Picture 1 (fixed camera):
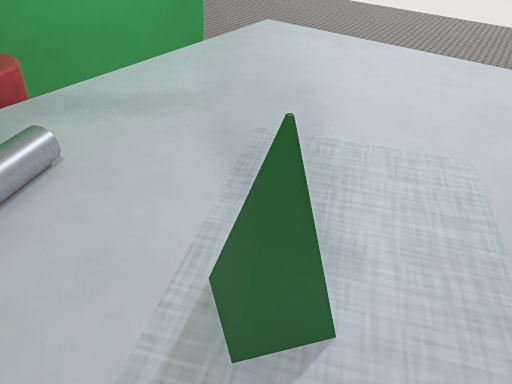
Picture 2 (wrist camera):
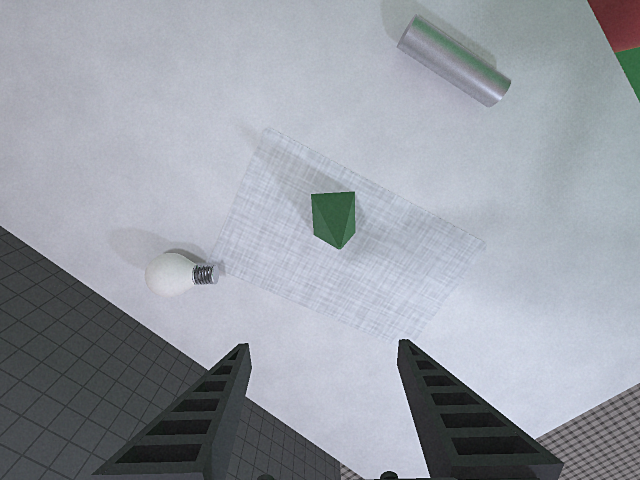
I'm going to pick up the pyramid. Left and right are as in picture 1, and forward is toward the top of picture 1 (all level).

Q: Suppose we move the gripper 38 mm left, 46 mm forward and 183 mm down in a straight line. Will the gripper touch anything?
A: No.
